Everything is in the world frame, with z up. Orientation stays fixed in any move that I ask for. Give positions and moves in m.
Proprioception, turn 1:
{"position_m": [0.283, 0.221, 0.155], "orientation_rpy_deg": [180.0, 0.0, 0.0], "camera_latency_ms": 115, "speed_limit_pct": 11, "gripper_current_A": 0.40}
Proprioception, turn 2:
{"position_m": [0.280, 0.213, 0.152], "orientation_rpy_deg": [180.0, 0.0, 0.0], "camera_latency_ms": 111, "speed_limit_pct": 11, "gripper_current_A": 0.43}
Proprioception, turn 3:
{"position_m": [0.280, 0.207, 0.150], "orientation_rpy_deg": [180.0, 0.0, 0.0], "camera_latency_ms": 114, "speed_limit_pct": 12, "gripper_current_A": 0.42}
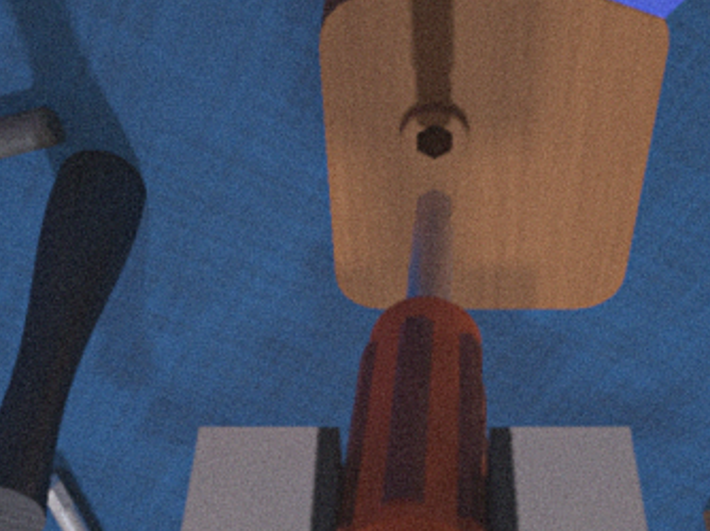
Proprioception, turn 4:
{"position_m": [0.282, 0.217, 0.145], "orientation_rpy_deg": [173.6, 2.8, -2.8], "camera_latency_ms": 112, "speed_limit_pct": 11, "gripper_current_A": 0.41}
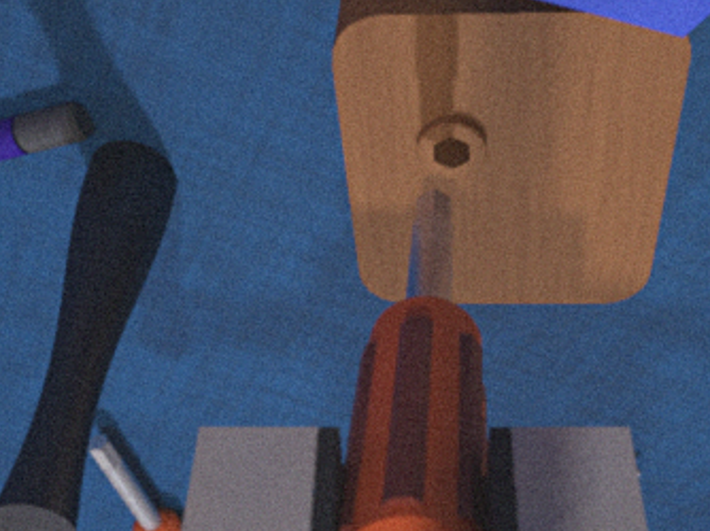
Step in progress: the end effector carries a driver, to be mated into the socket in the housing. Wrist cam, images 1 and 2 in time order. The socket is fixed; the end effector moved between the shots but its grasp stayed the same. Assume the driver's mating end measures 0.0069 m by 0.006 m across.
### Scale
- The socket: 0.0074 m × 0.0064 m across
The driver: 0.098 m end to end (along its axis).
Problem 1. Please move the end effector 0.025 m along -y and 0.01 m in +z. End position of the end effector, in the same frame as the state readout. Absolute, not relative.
[0.282, 0.192, 0.155]
